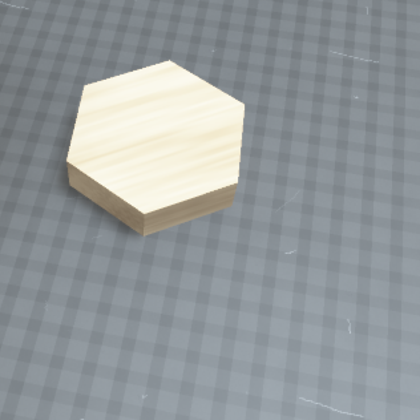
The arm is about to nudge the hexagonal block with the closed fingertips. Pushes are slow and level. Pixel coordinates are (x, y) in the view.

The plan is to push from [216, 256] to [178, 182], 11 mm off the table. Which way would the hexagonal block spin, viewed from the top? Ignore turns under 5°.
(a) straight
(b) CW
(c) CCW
a
